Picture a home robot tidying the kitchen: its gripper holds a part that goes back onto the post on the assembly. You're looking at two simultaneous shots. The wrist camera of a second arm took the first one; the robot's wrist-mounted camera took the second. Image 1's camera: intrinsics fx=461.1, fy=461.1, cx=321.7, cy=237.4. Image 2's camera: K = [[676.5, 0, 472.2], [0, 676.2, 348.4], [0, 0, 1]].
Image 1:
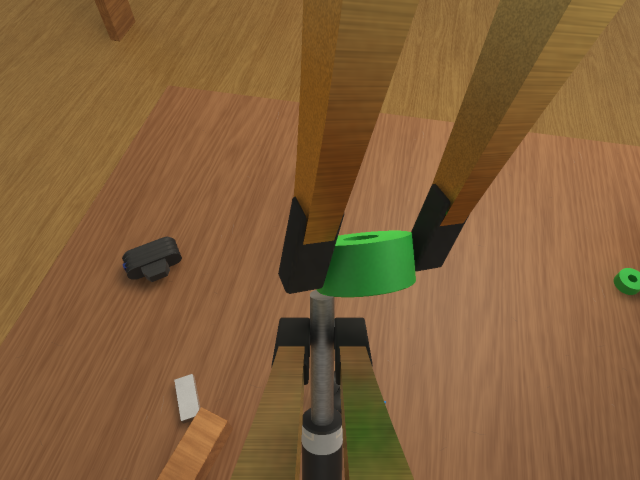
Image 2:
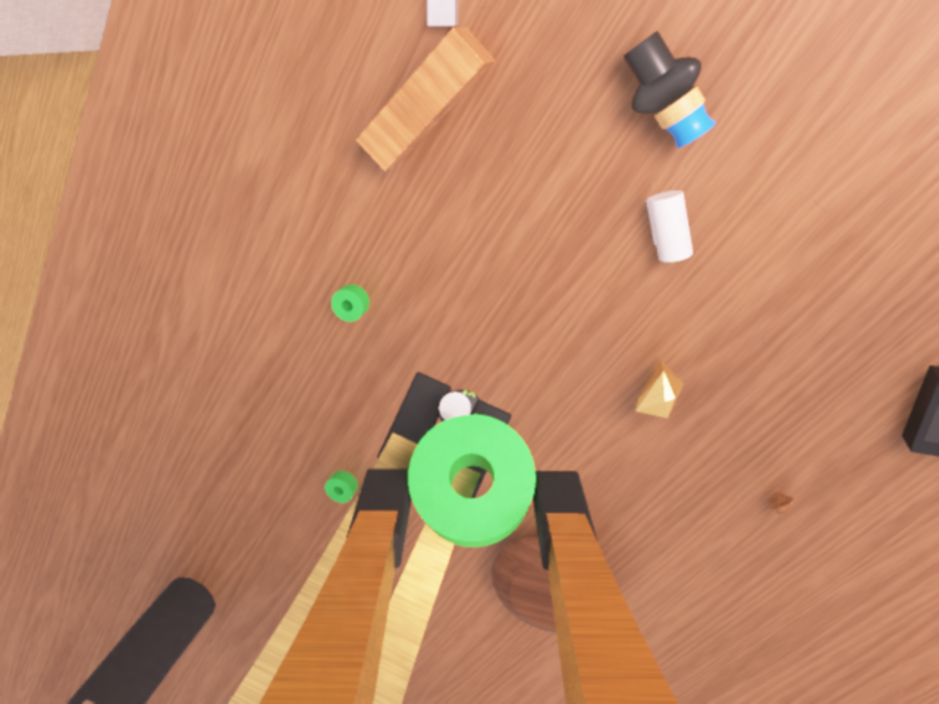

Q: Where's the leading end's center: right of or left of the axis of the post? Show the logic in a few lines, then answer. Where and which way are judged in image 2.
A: Leading end at [473, 486], post at [455, 407]
Gap along the axis ≈ 9.7 mm
Pushed straight on, it lands at [473, 483]
Its miss has a component of 18.8 px right
Scale that way ≈ 4.25 px/mm
Offset = 18.8 / 4.25 = 4.4 mm
Answer: Right
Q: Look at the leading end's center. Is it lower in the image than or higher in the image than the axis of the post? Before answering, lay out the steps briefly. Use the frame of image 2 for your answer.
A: Leading end at [473, 486], post at [455, 407]
Gap along the axis ≈ 9.7 mm
Pushed straight on, it lands at [473, 483]
Its miss has a component of 75.0 px down in the image
Scale that way ≈ 4.3 px/mm
Offset = 75.0 / 4.3 = 17.4 mm
Answer: Lower
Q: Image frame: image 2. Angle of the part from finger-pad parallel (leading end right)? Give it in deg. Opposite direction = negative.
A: 1
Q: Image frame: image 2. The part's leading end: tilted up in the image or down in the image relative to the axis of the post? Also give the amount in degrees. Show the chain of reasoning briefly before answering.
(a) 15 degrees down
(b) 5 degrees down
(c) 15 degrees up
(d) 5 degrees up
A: Leading end at [473, 486]
10 mm back along its center line: [472, 478]
If it were straight, that would be at [472, 490]
The difference has a component of 12.7 px up in the image
At about 4.96 px/mm, that's 12.7 / 4.96 = 2.6 mm
Its rear end leans asin(2.6 / 10) = 15° that way, so its leading end points down in the image
Answer: a
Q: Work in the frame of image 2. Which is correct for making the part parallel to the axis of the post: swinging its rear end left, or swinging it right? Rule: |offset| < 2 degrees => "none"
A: none
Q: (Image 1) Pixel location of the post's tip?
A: [322, 294]
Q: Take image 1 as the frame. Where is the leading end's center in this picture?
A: [365, 285]
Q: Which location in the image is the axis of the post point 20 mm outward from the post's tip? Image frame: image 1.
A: [322, 230]
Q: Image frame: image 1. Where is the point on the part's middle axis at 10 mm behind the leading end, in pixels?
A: [361, 246]
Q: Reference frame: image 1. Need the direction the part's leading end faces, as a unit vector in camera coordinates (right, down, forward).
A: [0.11, 0.99, 0.10]
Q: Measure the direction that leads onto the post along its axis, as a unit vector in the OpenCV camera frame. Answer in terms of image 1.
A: [0.00, 0.94, 0.33]
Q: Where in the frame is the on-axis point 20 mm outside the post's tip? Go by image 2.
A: [450, 405]
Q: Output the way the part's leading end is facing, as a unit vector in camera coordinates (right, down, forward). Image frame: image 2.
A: [0.02, 0.37, 0.93]
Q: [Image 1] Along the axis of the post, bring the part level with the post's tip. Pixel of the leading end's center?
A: [364, 318]
